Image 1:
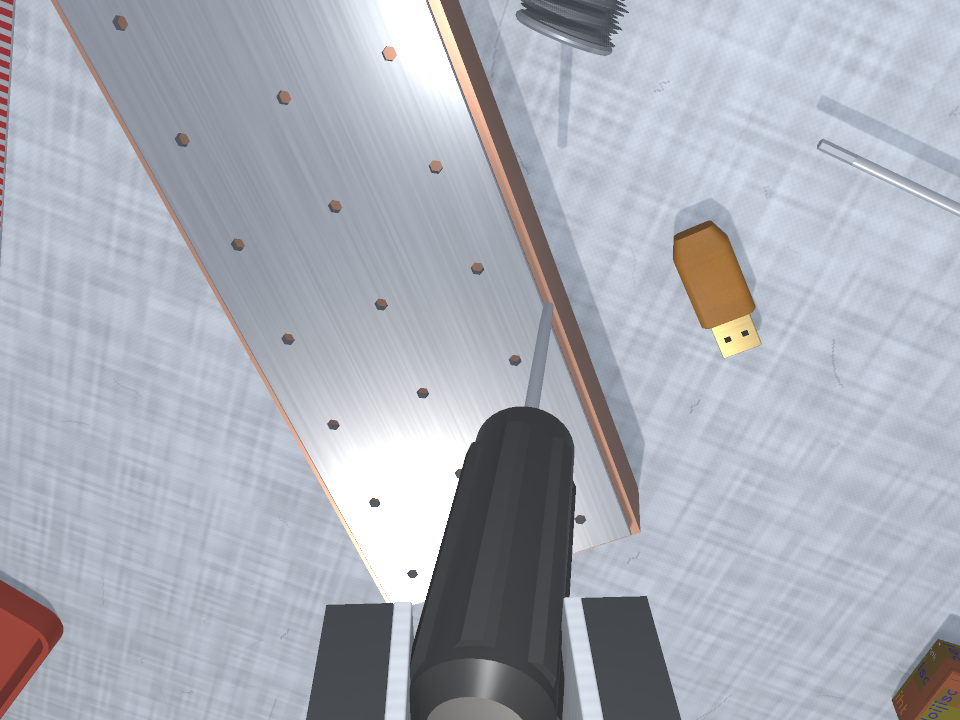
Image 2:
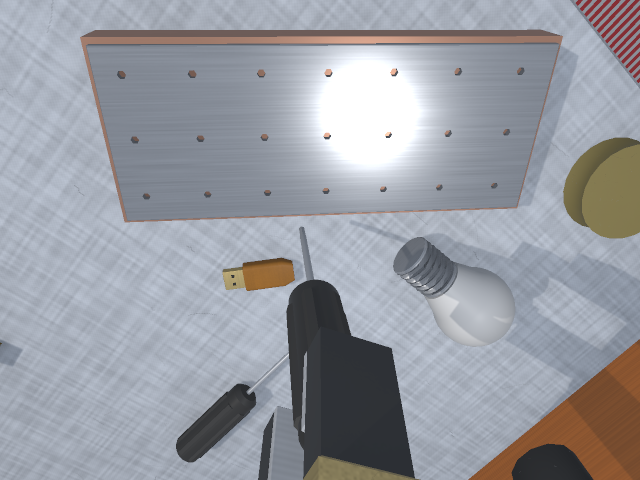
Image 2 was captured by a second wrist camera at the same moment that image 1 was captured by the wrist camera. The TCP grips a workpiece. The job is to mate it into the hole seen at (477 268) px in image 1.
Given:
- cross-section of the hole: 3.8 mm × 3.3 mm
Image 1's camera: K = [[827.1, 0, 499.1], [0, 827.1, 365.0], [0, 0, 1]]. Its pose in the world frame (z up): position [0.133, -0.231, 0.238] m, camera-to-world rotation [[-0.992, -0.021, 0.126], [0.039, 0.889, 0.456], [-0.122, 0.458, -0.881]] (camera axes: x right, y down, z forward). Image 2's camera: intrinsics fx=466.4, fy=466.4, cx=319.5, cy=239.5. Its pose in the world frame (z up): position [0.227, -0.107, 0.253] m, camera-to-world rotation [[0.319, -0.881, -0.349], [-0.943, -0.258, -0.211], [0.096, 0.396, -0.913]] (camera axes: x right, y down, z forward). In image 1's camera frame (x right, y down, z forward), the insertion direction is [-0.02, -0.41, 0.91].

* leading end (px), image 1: [548, 306]
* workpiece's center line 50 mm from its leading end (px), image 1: [533, 398]
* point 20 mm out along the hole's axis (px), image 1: [476, 293]
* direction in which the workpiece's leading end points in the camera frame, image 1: [0.12, -0.45, 0.88]
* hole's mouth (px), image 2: [326, 191]
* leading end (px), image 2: [301, 228]
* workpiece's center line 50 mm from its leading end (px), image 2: [309, 276]
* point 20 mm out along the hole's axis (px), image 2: [330, 209]
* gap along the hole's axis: 11 mm
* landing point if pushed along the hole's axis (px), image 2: [300, 218]
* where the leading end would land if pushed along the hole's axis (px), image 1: [545, 292]
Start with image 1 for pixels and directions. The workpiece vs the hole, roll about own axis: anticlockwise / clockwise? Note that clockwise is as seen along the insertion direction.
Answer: clockwise
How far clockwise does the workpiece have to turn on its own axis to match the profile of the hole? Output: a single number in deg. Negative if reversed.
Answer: -22
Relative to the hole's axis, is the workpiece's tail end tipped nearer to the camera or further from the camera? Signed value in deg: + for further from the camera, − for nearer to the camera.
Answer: 2
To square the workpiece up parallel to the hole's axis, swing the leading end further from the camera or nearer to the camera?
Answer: further
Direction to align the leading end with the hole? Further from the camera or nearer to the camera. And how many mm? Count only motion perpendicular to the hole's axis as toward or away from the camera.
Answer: nearer, 9 mm
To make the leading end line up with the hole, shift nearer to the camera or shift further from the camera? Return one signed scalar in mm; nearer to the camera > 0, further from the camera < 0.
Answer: 9
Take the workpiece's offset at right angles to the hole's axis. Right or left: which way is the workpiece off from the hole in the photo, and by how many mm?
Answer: Right, 18 mm
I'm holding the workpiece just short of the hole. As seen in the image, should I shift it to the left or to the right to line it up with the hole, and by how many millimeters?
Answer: To the left, 18 mm
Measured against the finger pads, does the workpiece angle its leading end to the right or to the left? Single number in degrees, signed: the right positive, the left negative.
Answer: 10
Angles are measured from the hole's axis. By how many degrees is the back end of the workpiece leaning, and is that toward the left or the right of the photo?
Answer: 8°, toward the left.
